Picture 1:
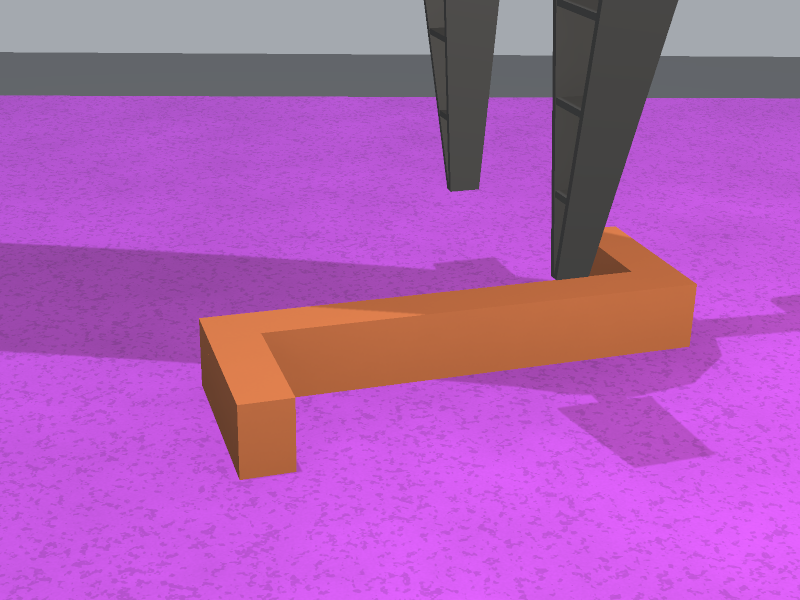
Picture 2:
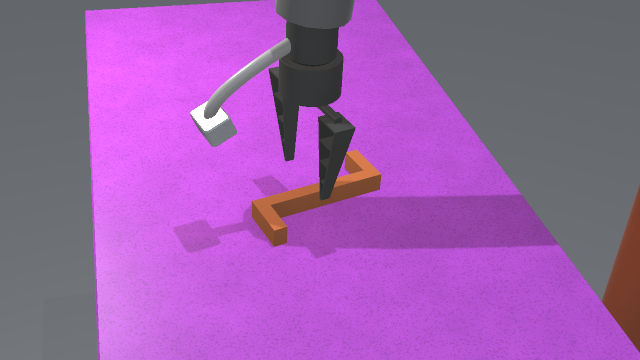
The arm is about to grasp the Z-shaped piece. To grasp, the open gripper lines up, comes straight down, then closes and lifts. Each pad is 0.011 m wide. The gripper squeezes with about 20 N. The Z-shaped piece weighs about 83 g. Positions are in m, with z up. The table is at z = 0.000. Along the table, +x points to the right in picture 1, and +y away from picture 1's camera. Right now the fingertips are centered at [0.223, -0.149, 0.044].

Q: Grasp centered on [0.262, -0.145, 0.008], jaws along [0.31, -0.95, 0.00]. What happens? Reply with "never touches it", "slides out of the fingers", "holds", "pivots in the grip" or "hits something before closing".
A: holds
